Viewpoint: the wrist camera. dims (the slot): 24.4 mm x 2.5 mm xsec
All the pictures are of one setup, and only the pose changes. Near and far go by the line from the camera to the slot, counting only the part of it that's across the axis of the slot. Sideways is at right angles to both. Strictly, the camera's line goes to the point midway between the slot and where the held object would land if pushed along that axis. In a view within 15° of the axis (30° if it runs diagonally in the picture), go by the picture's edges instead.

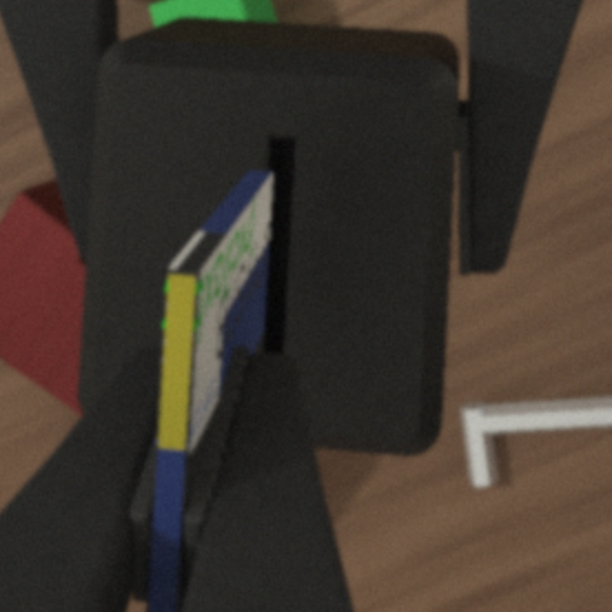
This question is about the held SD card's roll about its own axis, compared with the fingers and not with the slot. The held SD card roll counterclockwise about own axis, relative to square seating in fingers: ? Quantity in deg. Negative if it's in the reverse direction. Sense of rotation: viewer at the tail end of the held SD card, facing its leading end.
-1

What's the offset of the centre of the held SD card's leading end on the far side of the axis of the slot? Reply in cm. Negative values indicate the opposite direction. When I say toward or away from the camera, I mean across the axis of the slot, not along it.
+0.02

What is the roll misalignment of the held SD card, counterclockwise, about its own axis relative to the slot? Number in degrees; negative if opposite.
0

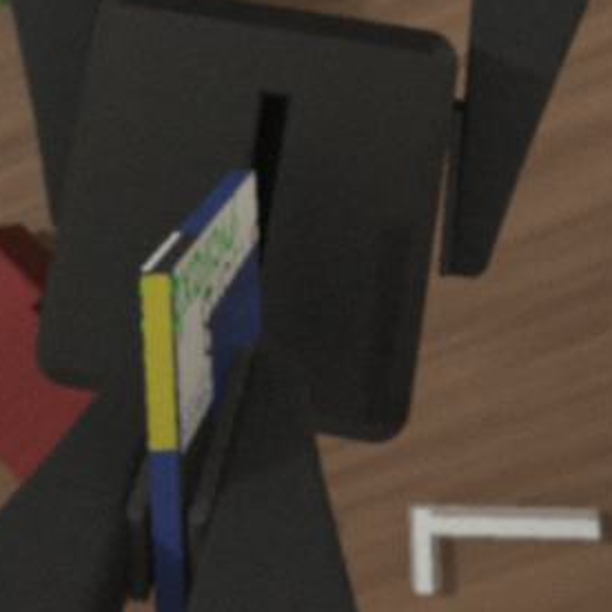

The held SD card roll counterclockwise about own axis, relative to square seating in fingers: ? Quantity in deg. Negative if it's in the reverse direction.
+5

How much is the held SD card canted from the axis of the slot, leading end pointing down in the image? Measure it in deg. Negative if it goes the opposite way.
-6

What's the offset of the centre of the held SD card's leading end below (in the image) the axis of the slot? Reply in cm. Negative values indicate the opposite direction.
+0.58

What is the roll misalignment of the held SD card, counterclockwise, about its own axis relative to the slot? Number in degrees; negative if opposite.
+12

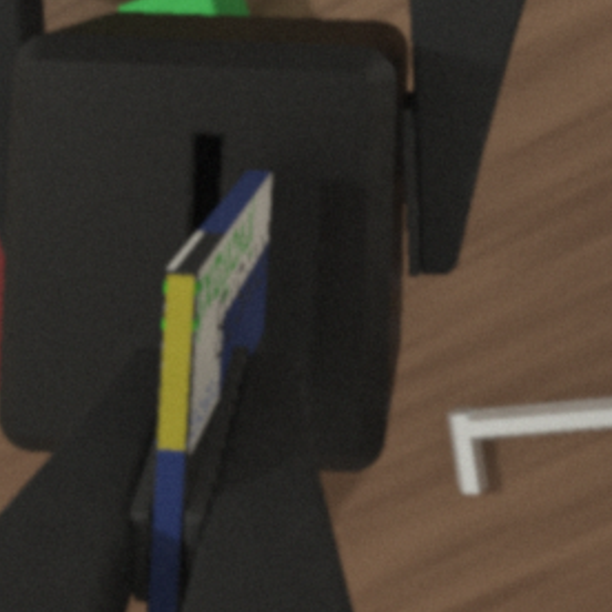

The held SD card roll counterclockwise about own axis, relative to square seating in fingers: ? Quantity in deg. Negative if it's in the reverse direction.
-1

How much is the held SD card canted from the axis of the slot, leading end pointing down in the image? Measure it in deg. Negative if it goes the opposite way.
0

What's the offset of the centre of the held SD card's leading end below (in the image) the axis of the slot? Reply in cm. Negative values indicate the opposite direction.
+0.19

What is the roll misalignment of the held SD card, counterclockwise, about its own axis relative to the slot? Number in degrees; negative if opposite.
-1

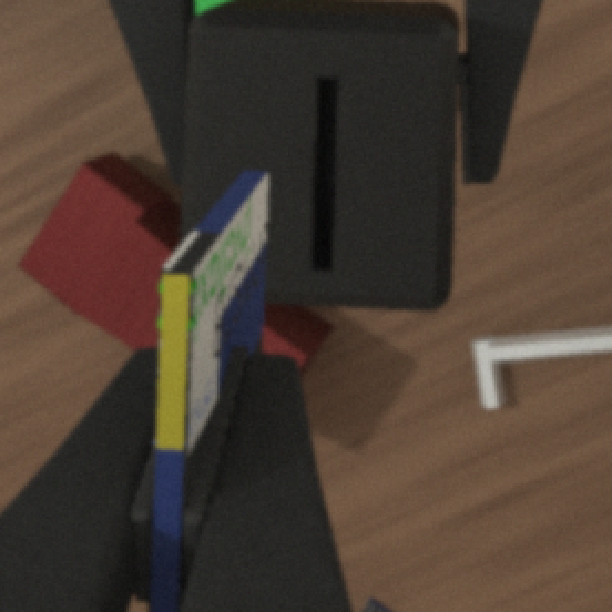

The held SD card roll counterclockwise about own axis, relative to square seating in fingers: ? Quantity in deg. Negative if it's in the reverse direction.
0

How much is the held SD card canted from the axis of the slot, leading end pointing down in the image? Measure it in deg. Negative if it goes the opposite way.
0

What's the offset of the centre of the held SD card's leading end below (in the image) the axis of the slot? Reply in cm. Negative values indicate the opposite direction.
0.00

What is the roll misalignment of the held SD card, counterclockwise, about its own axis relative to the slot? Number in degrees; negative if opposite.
0

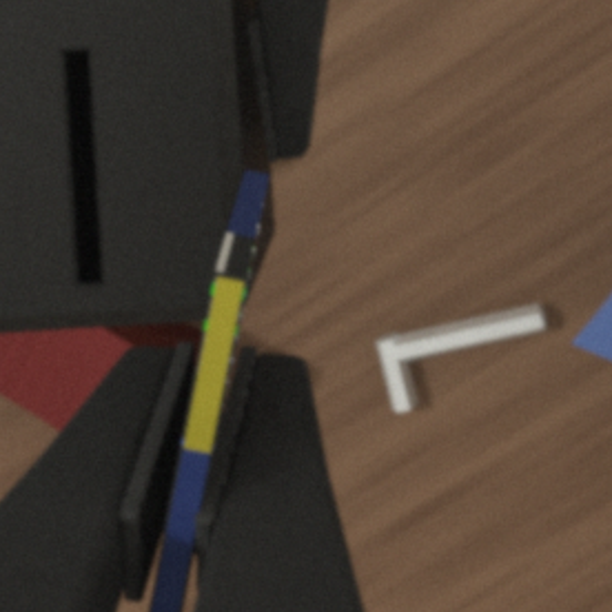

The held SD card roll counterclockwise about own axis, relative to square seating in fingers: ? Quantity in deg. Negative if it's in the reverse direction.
-9

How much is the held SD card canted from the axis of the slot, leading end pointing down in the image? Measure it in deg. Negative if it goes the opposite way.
0

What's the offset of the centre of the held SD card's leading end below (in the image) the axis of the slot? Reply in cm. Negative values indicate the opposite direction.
+0.69

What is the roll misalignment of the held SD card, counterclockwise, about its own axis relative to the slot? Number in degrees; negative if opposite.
-15

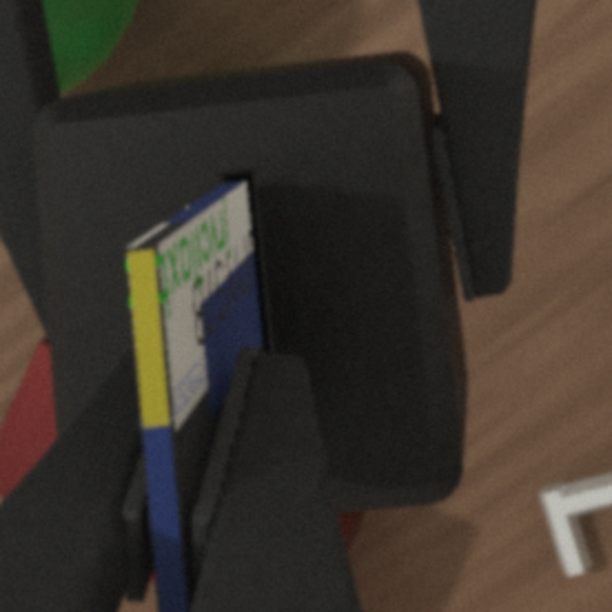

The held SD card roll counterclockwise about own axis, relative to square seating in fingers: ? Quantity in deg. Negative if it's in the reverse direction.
+9

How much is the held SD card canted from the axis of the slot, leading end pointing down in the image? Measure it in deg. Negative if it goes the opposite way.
0

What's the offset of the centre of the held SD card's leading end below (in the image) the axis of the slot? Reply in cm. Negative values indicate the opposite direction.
+0.02

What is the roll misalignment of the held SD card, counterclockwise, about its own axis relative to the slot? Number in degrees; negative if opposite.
0

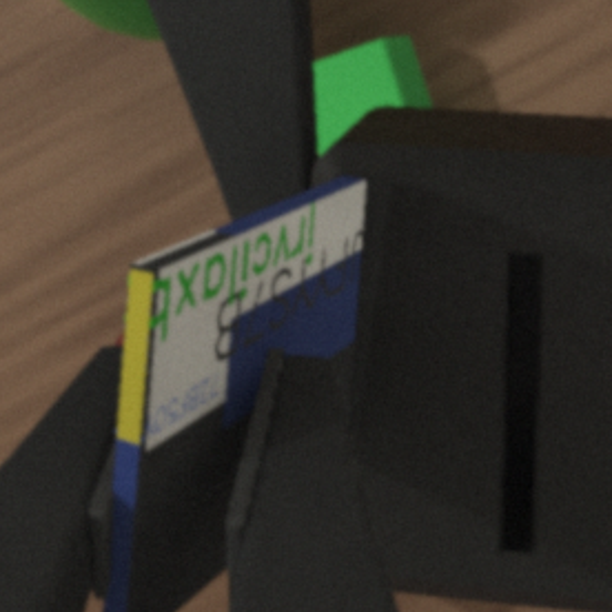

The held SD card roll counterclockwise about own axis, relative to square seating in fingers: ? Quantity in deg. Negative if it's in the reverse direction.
-3

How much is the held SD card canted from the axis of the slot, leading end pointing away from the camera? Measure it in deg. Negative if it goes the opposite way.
-6

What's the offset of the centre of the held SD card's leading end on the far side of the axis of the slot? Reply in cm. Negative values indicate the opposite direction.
-0.26

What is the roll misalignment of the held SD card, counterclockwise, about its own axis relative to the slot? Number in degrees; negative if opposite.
-3
